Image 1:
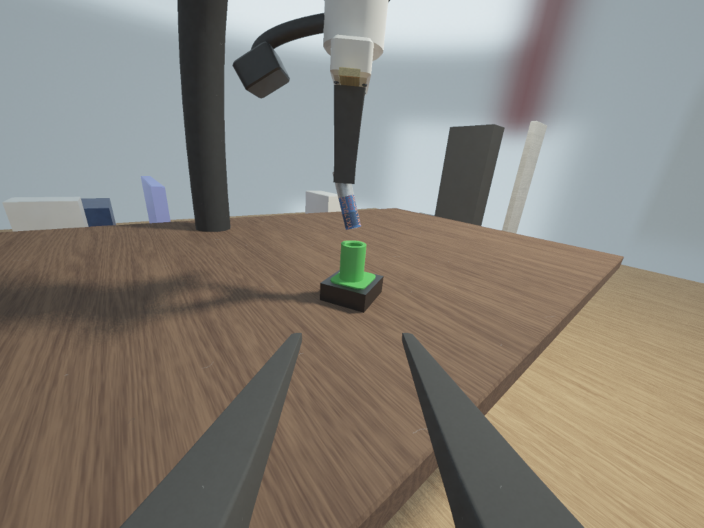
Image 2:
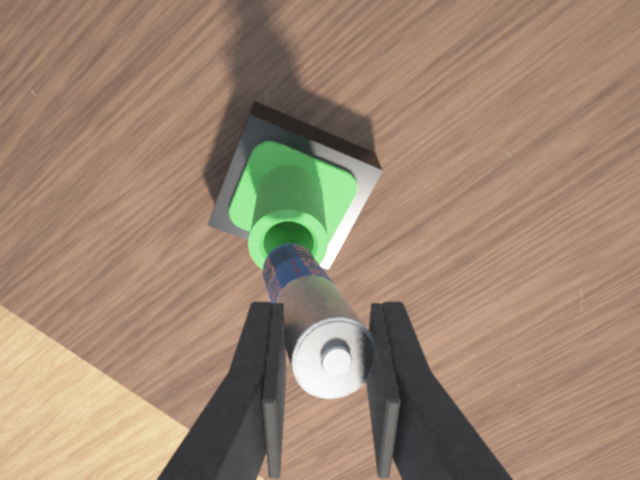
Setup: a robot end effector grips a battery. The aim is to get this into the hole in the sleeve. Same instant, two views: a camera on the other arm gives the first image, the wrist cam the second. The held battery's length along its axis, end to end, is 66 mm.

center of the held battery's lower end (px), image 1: (353, 228)
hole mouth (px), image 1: (353, 243)
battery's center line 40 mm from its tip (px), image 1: (345, 193)
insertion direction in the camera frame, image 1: [-0.07, 0.94, 0.34]
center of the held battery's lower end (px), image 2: (289, 269)
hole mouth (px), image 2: (288, 245)
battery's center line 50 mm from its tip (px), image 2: (320, 329)
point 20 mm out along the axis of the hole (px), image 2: (287, 276)
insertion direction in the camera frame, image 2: [-0.03, -0.51, 0.86]
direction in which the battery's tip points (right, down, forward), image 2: [-0.19, -0.22, 0.96]
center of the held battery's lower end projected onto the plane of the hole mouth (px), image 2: (290, 241)
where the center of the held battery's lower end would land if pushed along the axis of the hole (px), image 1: (352, 243)
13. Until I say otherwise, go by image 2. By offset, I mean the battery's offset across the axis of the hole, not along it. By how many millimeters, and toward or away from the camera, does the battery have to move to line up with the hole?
2 mm away from the camera.
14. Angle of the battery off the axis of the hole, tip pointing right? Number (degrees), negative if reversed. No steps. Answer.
-9
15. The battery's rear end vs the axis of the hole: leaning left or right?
right
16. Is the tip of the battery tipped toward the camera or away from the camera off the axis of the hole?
away
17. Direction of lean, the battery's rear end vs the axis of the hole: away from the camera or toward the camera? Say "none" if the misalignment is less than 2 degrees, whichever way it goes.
toward
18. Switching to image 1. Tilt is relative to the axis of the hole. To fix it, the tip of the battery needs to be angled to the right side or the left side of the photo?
It needs to be angled to the left side.
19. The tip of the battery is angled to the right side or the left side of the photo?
It is angled to the right side.
